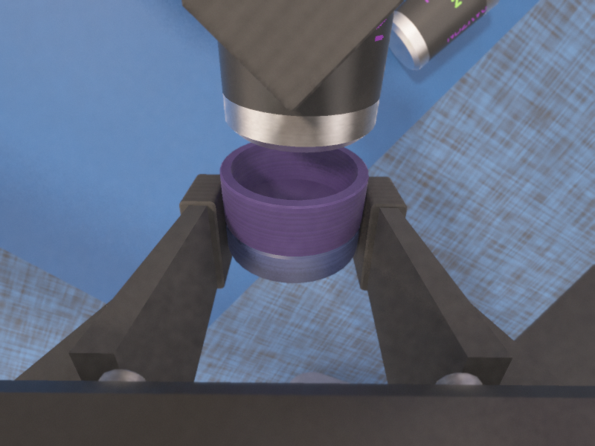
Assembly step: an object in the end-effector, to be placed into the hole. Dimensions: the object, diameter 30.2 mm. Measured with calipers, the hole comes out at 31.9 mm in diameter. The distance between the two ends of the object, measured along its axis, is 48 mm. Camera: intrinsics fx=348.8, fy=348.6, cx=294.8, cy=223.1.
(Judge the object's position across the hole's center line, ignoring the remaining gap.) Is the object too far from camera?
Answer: No

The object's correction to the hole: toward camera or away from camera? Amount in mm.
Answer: Away from camera, 9.1 mm.

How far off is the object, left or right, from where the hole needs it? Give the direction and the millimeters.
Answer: 1.0 mm right
